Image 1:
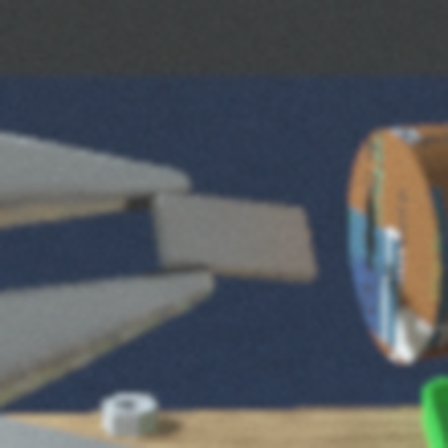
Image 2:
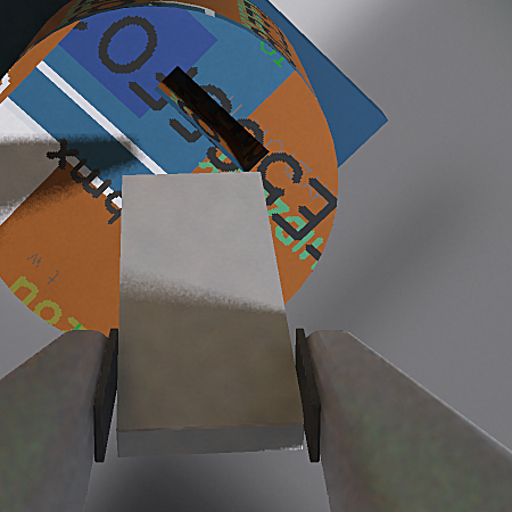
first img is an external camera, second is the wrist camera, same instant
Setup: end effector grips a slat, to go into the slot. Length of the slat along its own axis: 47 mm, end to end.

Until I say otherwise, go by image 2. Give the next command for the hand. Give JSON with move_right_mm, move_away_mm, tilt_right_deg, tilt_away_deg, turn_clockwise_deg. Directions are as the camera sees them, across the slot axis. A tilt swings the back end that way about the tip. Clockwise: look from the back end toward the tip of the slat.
{"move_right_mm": 3.6, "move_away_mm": -3.6, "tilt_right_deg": -3, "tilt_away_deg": -17, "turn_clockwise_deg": 44}
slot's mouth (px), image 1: (370, 233)
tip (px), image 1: (306, 245)
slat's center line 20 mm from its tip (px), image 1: (245, 238)
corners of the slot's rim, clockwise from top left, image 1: (367, 193), (375, 199), (373, 273), (365, 267)
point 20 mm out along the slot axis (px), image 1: (305, 239)
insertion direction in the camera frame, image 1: [0.93, -0.07, 0.37]
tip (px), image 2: (191, 184)
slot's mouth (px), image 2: (212, 120)
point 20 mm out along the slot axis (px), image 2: (214, 158)
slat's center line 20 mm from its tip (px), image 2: (198, 274)
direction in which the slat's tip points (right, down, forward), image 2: [-0.06, -0.51, 0.86]
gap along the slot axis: 22 mm
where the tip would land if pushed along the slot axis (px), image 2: (192, 141)
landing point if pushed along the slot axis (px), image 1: (376, 238)
